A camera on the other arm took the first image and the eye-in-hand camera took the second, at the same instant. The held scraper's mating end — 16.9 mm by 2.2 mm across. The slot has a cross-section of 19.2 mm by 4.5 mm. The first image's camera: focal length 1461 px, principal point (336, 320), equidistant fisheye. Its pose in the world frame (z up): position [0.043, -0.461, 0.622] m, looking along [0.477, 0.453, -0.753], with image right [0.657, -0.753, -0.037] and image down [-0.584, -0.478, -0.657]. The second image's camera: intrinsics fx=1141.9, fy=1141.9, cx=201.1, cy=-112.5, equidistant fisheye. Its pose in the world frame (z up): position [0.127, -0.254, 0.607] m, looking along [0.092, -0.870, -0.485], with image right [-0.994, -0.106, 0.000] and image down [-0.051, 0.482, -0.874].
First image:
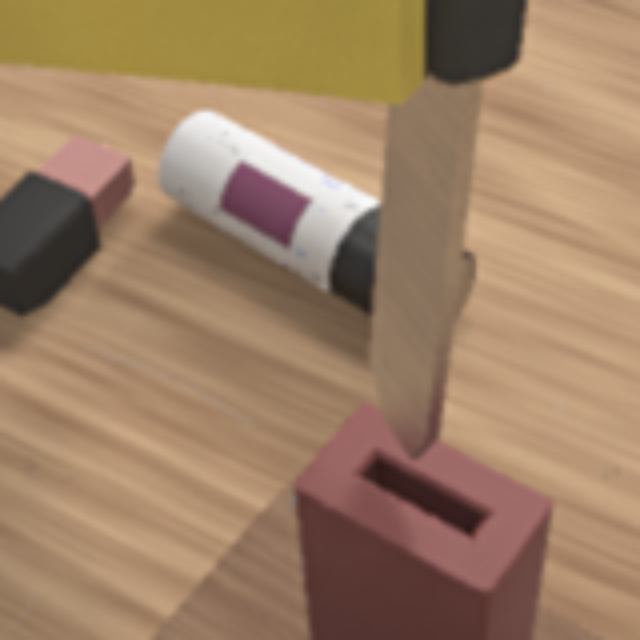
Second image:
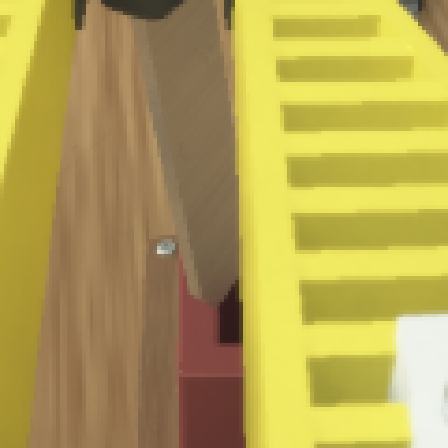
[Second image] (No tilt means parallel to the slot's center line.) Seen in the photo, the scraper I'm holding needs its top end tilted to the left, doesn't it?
No

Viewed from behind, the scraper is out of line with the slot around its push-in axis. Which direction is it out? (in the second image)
Clockwise

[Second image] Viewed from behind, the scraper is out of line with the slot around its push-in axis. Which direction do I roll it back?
Counterclockwise

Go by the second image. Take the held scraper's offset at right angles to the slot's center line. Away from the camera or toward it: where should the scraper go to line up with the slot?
Away from it

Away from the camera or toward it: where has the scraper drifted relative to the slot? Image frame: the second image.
Toward it
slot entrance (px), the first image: (422, 493)
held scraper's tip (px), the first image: (400, 437)
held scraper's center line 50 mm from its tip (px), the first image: (428, 145)
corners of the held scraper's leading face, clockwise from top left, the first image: (382, 417), (389, 415), (418, 458), (411, 461)
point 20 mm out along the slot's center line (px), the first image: (424, 408)
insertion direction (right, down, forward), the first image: [0.04, 0.66, 0.75]
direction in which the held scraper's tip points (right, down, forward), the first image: [-0.04, 0.74, 0.68]
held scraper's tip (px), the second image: (226, 290)
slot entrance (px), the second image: (231, 301)
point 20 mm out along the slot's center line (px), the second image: (234, 224)
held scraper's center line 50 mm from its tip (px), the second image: (184, 64)
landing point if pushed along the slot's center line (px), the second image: (225, 321)
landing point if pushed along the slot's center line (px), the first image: (400, 472)

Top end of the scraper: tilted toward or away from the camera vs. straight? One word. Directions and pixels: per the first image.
away

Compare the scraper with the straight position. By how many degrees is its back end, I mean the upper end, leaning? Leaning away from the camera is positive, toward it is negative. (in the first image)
+7°
